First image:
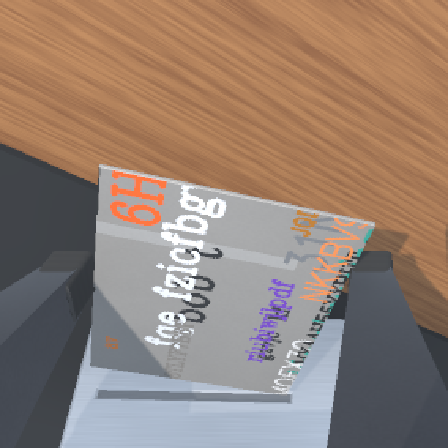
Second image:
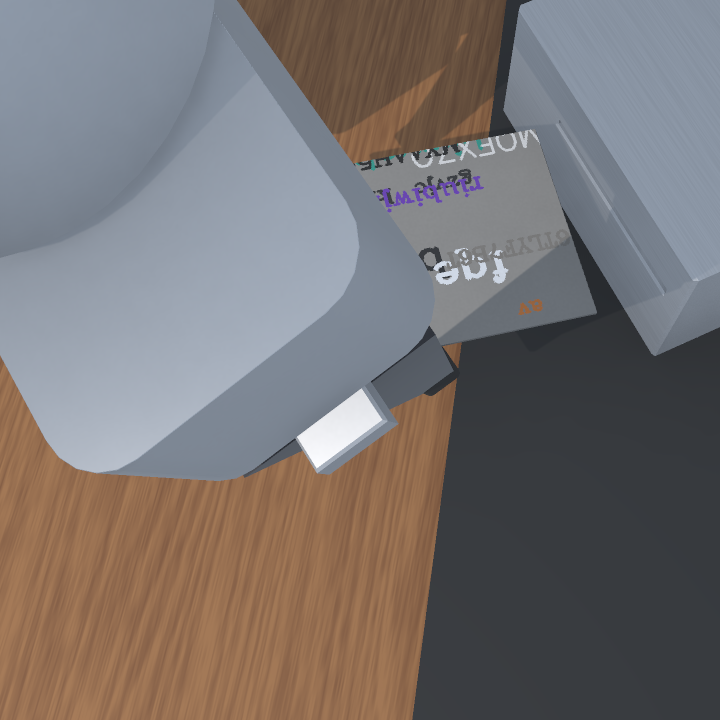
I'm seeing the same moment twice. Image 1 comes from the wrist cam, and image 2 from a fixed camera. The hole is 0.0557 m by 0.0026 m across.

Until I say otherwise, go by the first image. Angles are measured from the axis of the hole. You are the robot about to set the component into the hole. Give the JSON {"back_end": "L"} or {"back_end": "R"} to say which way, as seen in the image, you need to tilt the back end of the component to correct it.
{"back_end": "L"}

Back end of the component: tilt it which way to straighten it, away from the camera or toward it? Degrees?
Away from the camera, 6°

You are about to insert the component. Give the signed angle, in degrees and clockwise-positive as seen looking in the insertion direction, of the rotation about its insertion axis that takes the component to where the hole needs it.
-2°

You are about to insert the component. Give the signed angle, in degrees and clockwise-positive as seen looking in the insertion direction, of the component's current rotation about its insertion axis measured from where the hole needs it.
+2°

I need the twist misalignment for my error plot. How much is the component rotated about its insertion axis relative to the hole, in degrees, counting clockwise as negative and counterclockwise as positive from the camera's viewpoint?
-2°

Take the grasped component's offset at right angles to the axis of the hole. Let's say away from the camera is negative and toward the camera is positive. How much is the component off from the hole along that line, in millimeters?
+1.9 mm

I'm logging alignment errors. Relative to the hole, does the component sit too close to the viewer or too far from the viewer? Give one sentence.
It sits too close to the viewer.
